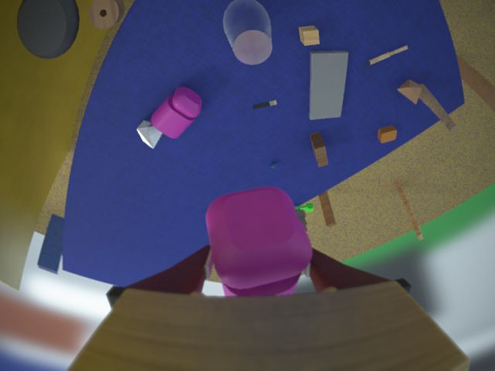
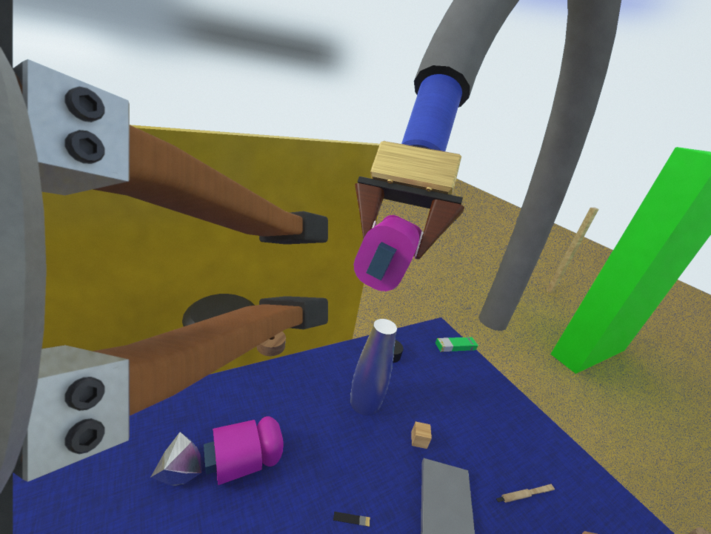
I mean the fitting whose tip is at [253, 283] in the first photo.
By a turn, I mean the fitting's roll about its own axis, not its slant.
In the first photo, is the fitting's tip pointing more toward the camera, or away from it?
Away
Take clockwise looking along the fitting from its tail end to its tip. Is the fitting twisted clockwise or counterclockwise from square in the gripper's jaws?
Counterclockwise
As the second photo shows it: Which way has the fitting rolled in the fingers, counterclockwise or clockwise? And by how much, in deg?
Clockwise, 13 degrees
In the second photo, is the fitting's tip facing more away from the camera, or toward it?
Toward
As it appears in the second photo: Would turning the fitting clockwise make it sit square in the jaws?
No
